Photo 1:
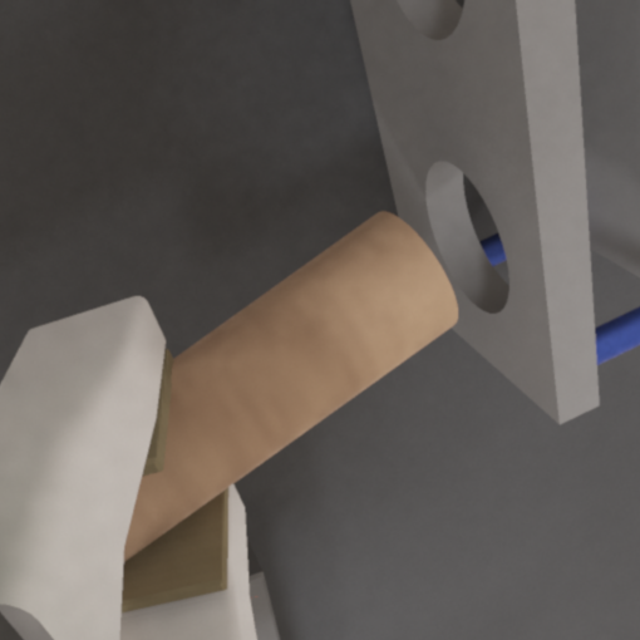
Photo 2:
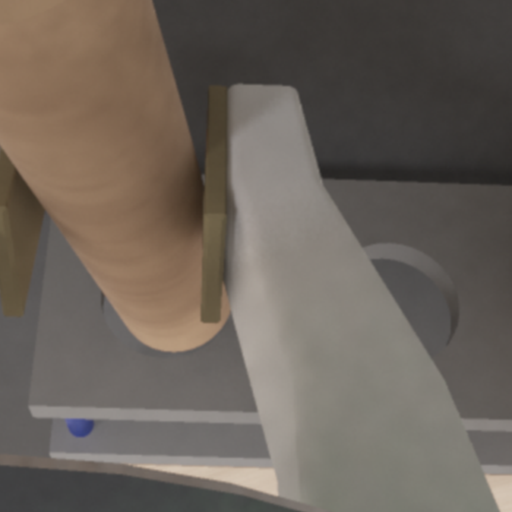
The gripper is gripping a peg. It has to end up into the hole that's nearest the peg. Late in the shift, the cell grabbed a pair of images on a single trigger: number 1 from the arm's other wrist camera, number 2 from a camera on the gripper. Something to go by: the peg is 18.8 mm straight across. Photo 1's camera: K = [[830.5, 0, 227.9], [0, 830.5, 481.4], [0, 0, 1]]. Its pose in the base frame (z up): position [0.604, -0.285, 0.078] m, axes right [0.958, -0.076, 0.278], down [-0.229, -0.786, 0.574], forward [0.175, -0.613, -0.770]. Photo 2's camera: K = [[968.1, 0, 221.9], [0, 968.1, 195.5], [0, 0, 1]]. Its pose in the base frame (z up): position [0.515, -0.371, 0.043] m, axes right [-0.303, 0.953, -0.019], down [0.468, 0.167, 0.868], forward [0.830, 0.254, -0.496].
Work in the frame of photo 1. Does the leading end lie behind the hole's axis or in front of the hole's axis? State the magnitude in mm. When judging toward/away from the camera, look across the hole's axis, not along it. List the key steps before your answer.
Photo 1: leading end at (414, 270), hole at (465, 239)
Photo 2: leading end at (176, 295), hole at (167, 294)
Let g be the gap along the axis, d the offset away from photo 1's camera, and s the offset downward in photo 1
s ≈ 0.8 mm
In photo 1 it looks 7.6 mm out along the axis: 0.93 g + 0.36 d = 7.6
In photo 2 it looks -0.1 mm out along the axis: 0.4 g + 0.81 d - 0.42 s = -0.1
Solving: g = 10.0 mm, d = -4.6 mm
Final answer: 4.6 mm in front
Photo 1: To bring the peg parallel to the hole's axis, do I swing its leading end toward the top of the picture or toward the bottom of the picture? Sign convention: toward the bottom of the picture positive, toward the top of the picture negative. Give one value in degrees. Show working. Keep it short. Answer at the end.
Leading end at (414, 270)
30 mm back along its center line: (239, 396)
If it were straight, that would be at (219, 363)
The difference has a component of 37.5 px toward the bottom of the picture
At about 7.25 px/mm, that's 37.5 / 7.25 = 5.2 mm
Its tail end leans asin(5.2 / 30) = 10° that way, so its leading end points toward the top of the picture
Final answer: 10
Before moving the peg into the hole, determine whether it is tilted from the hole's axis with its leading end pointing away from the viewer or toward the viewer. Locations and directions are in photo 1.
Away
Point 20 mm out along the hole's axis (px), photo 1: (340, 299)
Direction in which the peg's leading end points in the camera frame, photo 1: [0.81, -0.58, 0.01]
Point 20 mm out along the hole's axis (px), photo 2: (165, 242)
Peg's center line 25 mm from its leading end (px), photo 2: (150, 241)
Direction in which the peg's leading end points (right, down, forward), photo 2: [0.10, 0.39, 0.91]
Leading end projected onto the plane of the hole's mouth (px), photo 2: (176, 318)
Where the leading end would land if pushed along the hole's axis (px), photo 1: (479, 239)
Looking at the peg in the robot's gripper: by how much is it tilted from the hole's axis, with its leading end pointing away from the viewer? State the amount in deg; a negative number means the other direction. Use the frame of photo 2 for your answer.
6
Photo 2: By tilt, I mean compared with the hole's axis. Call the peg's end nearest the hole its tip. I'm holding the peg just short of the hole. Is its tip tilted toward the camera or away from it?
Away from the camera.
